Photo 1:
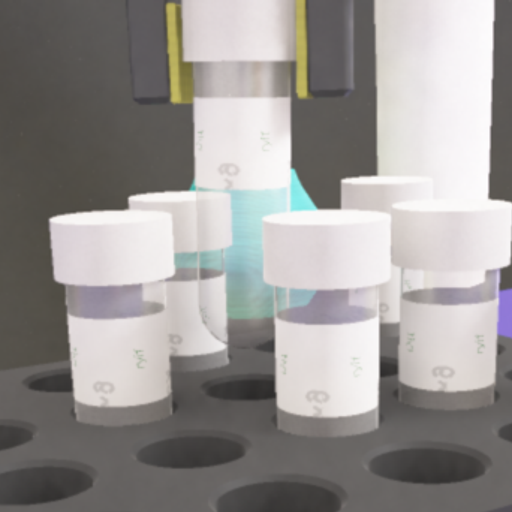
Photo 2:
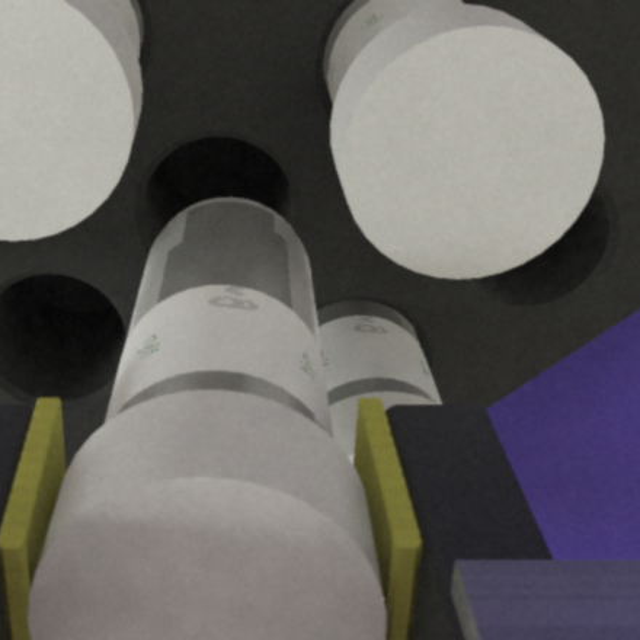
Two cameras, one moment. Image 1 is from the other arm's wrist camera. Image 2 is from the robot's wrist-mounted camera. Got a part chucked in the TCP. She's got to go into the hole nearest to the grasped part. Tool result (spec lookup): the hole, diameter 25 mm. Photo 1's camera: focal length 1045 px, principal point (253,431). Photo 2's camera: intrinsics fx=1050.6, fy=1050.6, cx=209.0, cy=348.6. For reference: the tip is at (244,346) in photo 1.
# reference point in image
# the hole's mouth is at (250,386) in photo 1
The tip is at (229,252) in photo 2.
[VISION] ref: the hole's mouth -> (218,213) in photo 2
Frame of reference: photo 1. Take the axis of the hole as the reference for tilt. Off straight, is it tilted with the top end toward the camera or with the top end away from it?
Top toward
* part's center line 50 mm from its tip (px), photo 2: (219,407)
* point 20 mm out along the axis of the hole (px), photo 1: (247,314)
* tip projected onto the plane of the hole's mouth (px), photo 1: (245,383)
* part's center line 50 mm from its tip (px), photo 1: (242,156)
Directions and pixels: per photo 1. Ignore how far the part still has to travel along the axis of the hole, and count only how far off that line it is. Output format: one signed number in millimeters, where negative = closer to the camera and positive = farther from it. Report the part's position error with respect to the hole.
3
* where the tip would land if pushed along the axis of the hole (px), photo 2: (229,228)
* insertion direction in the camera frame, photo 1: [0.03, 0.95, 0.30]
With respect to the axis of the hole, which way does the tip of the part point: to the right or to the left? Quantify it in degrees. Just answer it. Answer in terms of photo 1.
left, 1°
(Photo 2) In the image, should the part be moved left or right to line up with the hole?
Left
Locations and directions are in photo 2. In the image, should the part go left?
Yes
